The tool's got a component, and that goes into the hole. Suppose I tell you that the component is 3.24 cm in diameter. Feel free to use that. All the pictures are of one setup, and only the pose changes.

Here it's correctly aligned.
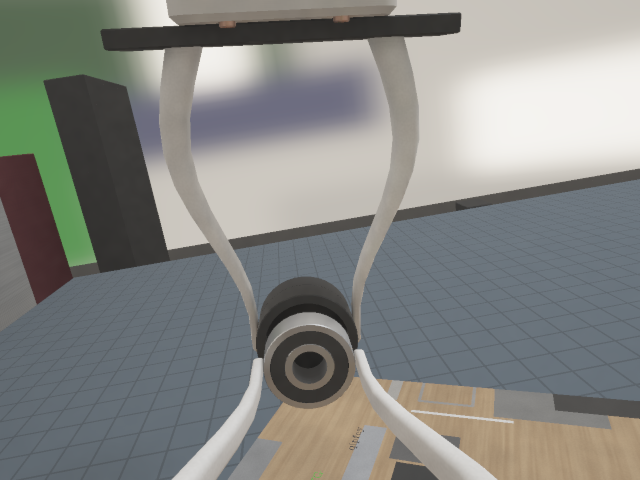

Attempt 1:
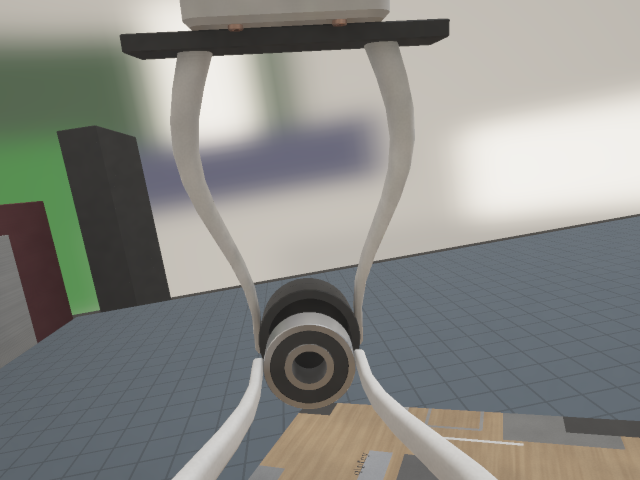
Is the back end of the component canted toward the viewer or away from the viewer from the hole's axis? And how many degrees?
6° away
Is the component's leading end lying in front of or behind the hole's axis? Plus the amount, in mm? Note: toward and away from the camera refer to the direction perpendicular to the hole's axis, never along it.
2.0 mm behind
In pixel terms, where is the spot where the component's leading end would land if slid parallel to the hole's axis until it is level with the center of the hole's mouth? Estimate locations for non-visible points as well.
(308, 344)

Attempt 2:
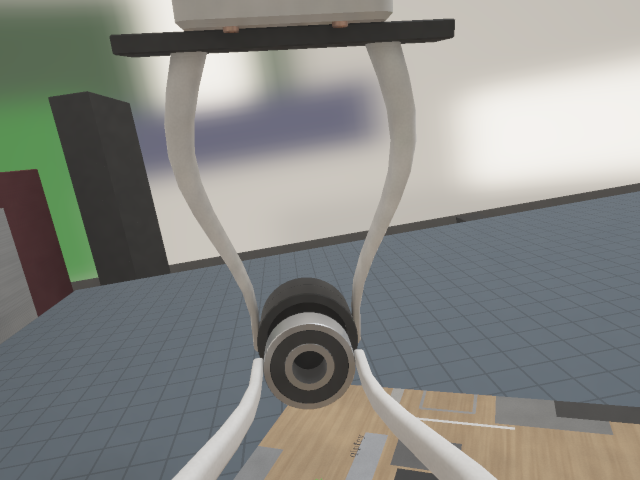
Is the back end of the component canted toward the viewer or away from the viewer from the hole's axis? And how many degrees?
0°
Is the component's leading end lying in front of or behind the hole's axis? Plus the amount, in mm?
0.1 mm behind
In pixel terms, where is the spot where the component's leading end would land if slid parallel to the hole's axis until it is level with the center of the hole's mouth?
(307, 342)

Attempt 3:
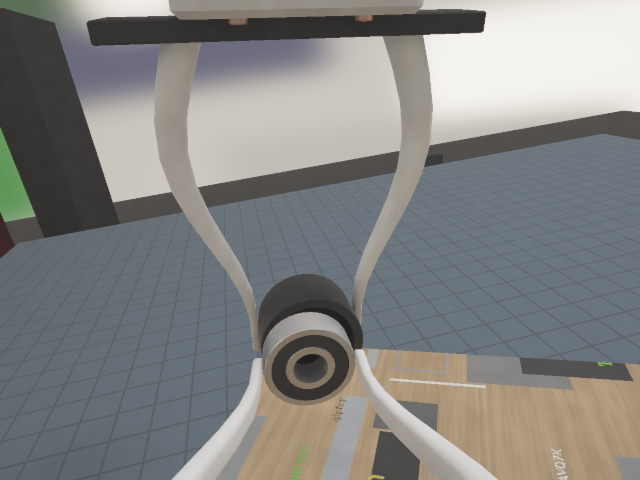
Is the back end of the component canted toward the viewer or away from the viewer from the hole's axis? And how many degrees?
2° away
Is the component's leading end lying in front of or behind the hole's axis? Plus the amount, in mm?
2.9 mm in front
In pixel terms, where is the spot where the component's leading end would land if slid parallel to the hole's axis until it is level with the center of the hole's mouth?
(303, 341)

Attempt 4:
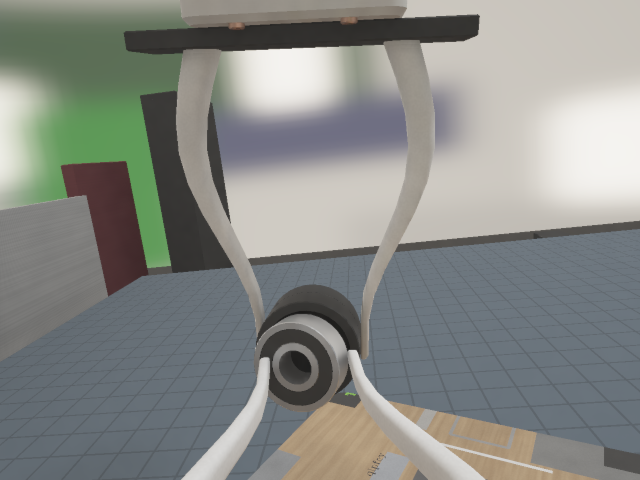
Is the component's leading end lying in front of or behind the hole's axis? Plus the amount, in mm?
0.1 mm in front
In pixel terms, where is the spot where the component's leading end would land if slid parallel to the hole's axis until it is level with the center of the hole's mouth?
(307, 352)

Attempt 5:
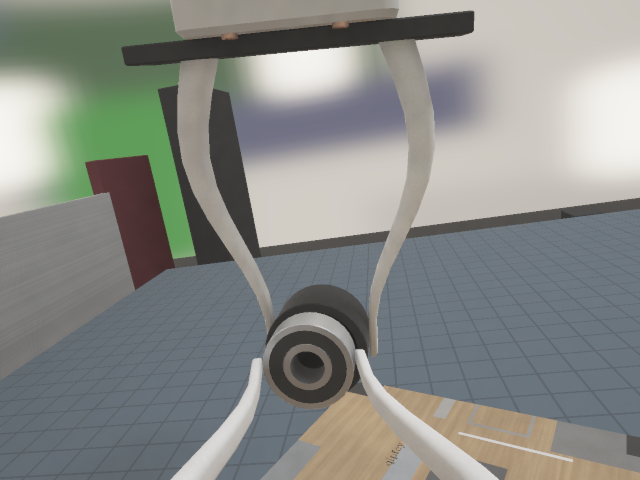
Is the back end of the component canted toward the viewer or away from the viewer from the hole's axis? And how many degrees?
0°
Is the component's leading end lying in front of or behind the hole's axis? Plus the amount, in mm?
2.4 mm in front
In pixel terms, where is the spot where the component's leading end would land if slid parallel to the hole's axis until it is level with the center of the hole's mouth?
(314, 346)

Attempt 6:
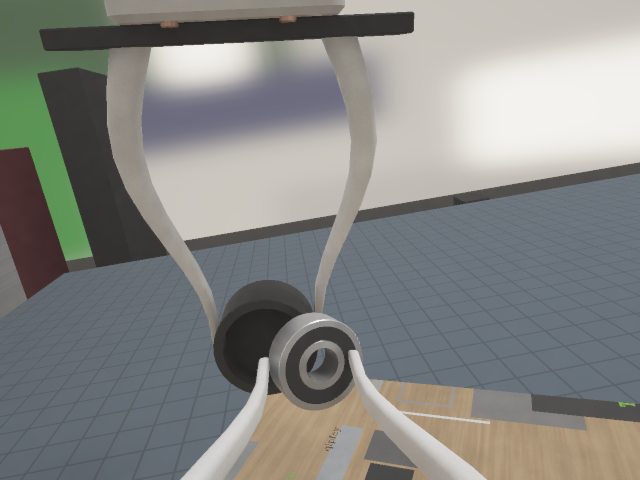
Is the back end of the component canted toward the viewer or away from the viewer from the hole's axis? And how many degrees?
9° toward
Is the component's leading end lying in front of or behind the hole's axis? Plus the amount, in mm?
0.6 mm in front
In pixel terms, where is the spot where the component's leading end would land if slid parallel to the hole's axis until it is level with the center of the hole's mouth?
(309, 346)

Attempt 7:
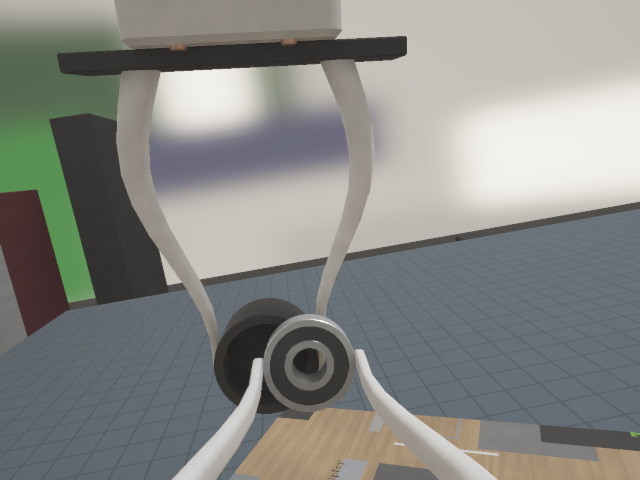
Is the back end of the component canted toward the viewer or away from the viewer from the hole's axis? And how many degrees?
8° toward
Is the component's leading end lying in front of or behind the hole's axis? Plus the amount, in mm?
5.4 mm in front
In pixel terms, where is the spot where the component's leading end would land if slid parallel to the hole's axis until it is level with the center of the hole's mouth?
(308, 352)
